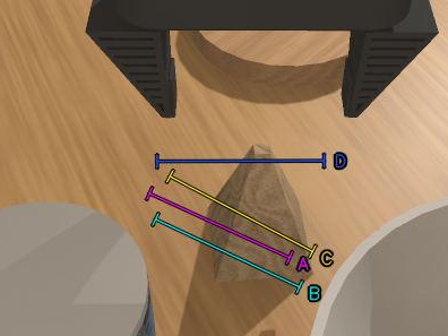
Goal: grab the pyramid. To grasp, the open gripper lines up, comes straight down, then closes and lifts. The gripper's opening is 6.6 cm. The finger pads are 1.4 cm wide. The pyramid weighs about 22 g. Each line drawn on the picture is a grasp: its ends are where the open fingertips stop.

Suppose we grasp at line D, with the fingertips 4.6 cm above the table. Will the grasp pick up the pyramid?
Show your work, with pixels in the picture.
Open fingertips: (157, 161) and (324, 160)
Way in: clear.
The fingers overlap it by 0.9 cm from their tips.
Width at the pads: 1.1 cm
Once gripped, the pads press on it about 20° from head-on.
Weight: about 22 g
Center of mass: (259, 215), 0.1 cm horizontally from the middle of where it's gripped
The pads can hold that.
Answer: Yes
